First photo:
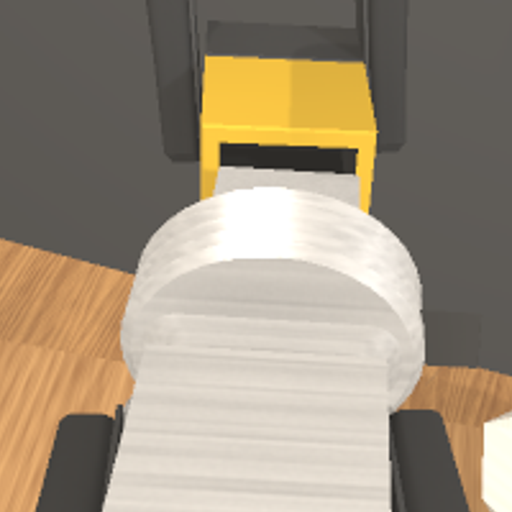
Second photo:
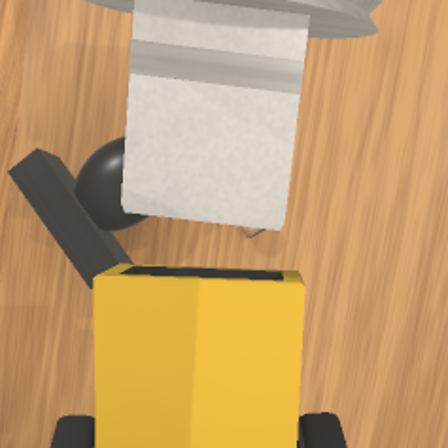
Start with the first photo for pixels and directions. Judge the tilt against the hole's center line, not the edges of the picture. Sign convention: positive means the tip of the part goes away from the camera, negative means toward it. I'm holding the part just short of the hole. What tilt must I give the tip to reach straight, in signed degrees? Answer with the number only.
-2

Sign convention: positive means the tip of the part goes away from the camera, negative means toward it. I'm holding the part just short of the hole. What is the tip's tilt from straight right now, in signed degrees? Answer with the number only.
2

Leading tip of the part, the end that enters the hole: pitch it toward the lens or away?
Toward the lens

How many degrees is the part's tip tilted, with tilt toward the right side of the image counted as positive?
4°

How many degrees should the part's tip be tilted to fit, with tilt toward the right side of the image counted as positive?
-4°
